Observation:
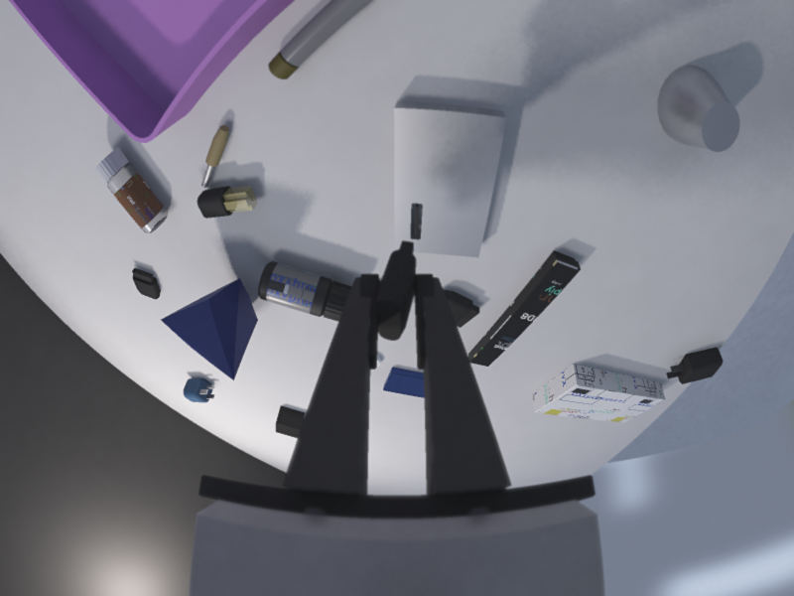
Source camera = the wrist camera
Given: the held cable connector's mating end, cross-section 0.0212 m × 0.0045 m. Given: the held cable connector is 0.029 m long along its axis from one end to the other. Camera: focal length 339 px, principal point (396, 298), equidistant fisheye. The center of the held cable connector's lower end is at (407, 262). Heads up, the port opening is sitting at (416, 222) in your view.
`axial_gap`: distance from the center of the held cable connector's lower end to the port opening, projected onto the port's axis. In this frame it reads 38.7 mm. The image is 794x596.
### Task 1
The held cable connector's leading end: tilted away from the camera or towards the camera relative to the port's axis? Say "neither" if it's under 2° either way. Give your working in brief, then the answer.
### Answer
Leading end at (407, 262)
20 mm back along its center line: (395, 301)
If it were straight, that would be at (402, 303)
The difference has a component of 0.2 px towards the camera
At about 1.87 px/mm, that's 0.2 / 1.87 = 0.1 mm
Its rear end leans asin(0.1 / 20) = 0° that way
=> neither
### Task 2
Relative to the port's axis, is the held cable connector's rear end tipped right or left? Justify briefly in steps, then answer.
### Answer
Leading end at (407, 262)
20 mm back along its center line: (395, 301)
If it were straight, that would be at (402, 303)
The difference has a component of 7.0 px left
At about 2.94 px/mm, that's 7.0 / 2.94 = 2.4 mm
Its rear end leans asin(2.4 / 20) = 7° that way, so its leading end points right
=> Left
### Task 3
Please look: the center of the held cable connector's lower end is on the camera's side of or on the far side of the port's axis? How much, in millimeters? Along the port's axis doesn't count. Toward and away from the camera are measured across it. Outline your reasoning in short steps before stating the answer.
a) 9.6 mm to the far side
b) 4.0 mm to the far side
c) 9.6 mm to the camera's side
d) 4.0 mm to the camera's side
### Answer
Leading end at (407, 262), port at (416, 222)
Gap along the axis ≈ 38.7 mm
Pushed straight in, it lands at (414, 205)
Its miss has a component of 16.5 px towards the camera
Scale that way ≈ 1.71 px/mm
Offset = 16.5 / 1.71 = 9.6 mm
=> c
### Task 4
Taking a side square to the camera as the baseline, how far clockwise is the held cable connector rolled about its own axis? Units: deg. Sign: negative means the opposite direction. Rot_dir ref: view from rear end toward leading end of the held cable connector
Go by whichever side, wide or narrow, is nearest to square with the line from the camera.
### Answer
-11
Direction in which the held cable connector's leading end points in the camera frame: [0.23, -0.74, 0.64]
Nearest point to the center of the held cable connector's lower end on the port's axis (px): (409, 280)
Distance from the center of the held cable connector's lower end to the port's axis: 9.8 mm
